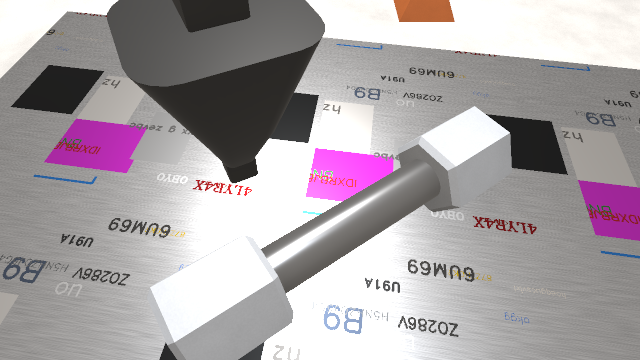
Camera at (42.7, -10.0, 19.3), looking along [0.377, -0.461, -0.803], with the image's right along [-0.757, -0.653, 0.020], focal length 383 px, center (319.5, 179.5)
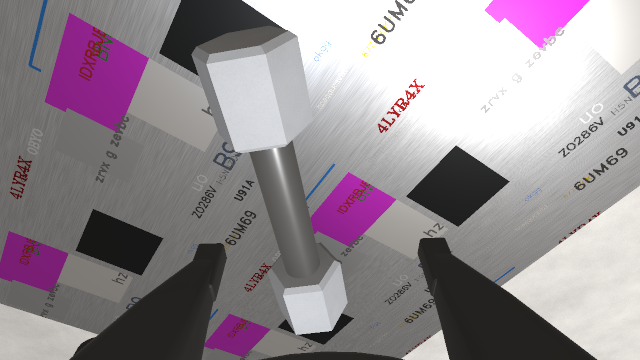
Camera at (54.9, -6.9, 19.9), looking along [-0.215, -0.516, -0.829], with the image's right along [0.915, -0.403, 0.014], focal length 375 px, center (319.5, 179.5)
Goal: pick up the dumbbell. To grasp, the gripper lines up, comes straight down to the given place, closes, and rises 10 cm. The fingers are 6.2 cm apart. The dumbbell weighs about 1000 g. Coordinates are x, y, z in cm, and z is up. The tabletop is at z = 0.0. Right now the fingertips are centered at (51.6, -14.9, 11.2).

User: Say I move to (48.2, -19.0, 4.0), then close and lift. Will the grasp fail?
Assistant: Yes

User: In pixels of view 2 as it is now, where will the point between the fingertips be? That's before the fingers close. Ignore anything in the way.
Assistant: (294, 224)

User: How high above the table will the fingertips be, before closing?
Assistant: 4.0 cm

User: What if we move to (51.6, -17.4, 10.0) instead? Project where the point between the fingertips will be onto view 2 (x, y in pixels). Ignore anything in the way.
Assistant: (347, 270)

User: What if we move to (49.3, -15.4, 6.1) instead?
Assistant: (277, 191)

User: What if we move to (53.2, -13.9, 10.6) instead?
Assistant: (357, 198)

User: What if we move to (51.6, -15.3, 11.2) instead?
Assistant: (327, 257)
